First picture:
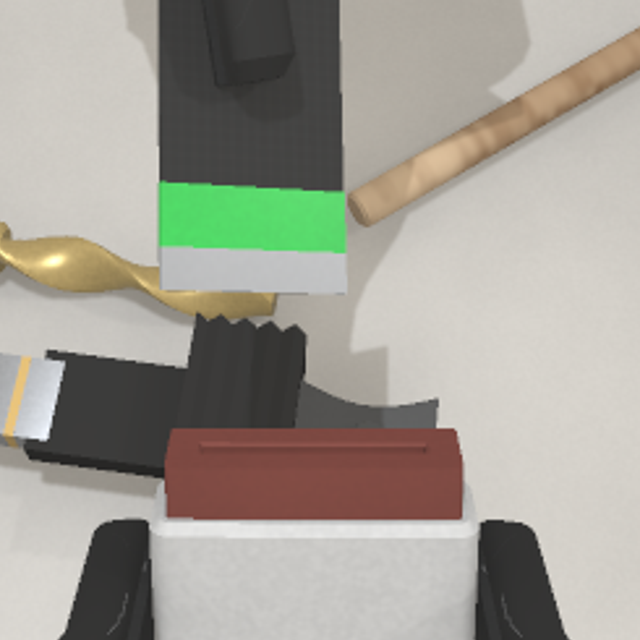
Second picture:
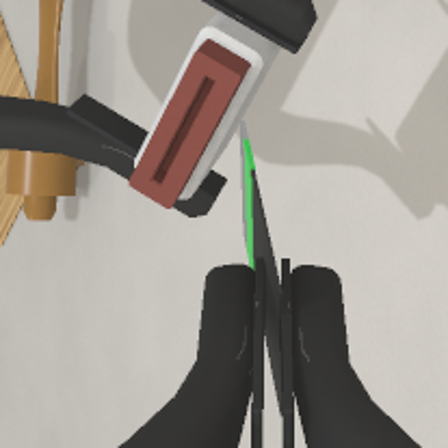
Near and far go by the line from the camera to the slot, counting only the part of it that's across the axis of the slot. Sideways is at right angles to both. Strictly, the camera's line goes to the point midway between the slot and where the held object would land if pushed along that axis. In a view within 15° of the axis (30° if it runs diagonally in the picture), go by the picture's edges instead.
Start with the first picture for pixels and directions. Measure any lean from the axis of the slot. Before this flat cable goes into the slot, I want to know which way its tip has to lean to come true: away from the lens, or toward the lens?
Away from the lens

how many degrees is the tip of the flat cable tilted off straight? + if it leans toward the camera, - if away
+27°

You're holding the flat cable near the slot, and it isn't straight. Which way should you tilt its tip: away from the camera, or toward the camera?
away

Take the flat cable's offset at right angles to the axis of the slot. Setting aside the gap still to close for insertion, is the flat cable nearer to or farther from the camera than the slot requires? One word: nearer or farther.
farther

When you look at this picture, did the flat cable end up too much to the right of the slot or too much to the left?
left

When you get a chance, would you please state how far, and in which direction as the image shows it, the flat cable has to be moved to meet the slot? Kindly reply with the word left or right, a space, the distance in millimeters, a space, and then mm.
right 5.2 mm
